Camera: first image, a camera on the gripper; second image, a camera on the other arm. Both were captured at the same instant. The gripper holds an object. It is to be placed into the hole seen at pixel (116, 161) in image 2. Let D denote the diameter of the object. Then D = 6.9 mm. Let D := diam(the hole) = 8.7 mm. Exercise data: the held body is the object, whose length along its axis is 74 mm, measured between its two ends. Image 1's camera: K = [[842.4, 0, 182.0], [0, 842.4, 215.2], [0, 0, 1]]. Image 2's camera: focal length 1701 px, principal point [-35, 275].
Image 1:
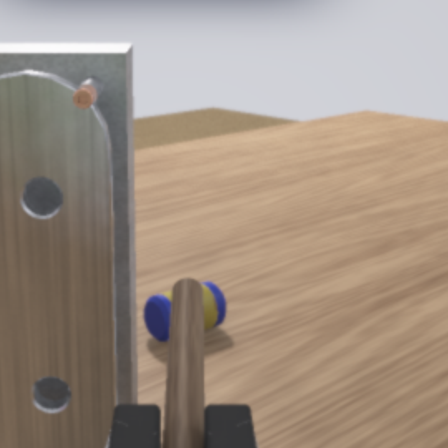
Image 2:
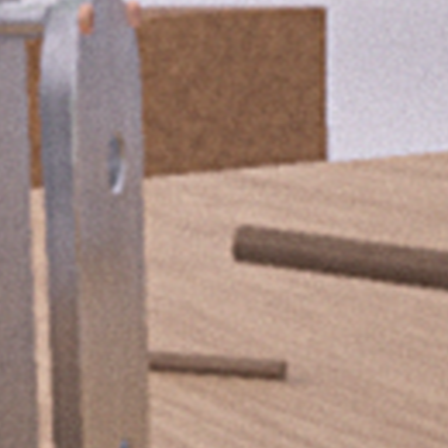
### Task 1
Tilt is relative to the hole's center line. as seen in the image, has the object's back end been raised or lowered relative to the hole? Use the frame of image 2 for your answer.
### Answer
it's been lowered.

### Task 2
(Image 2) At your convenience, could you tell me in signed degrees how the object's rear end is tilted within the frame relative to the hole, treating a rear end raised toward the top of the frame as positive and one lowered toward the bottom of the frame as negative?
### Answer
-7°

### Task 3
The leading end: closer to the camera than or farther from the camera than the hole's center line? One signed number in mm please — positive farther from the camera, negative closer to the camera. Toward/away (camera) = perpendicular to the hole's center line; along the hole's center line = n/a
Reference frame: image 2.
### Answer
35.4

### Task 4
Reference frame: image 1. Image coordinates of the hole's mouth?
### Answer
[41, 197]

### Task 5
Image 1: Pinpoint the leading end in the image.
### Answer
[187, 290]

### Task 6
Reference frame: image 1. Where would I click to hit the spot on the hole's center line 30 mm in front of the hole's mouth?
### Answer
[16, 237]

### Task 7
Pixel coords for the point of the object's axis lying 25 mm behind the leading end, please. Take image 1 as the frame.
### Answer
[186, 351]

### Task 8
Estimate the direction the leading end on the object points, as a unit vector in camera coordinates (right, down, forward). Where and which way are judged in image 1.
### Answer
[0.02, -0.38, 0.92]

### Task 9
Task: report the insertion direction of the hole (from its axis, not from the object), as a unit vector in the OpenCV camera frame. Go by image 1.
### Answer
[0.00, -0.27, 0.96]

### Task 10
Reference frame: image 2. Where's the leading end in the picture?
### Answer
[235, 242]

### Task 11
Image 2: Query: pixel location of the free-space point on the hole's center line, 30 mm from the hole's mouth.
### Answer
[308, 161]

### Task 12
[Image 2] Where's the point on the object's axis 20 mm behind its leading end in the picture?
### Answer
[350, 258]

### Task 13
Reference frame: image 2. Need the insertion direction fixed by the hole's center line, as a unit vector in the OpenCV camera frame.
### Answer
[-0.93, -0.02, 0.37]

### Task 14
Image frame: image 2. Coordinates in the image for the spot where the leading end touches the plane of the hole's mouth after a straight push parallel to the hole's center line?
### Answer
[172, 241]

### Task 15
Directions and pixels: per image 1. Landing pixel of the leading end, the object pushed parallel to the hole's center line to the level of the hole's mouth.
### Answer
[187, 273]

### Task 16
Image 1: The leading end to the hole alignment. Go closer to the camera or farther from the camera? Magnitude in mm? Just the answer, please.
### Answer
8.9 mm closer
